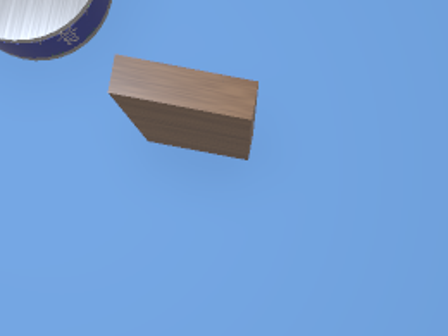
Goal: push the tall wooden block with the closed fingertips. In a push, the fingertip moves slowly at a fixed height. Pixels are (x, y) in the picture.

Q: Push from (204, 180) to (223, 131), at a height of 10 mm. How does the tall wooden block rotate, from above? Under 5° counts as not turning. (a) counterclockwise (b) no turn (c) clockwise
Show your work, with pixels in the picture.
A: In the picture, it goes mostly up.
The center of mass is at (193, 116). Projected to the push's height, it's at (199, 134).
The push's line passes right of the center of mass.
Pushing up, right of the center of mass, turns it counterclockwise.
Answer: a
